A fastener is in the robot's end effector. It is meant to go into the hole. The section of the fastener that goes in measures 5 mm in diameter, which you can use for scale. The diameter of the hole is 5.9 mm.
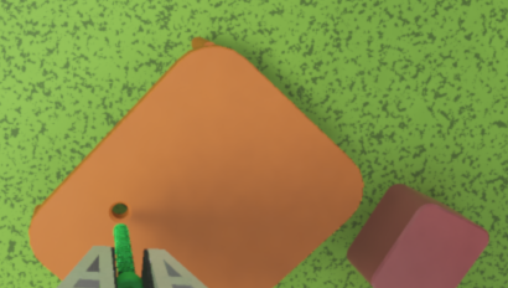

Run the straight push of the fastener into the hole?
No. Swing the fastener's rear end 2° away from the camera, pivoting on its tip. Move the fastener 0.8 mm toward the camera. Then slide it straight in.
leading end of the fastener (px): x=120, y=230
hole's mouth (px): x=120, y=212
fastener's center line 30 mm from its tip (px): x=126, y=276
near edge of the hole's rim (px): x=119, y=204
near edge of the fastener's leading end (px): x=120, y=222
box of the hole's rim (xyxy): [111, 204, 129, 220]
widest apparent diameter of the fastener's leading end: 15 px
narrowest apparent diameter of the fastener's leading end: 14 px
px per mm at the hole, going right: 2.9
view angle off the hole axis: 24°
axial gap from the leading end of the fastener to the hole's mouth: 11.9 mm
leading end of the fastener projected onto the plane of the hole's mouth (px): x=119, y=214
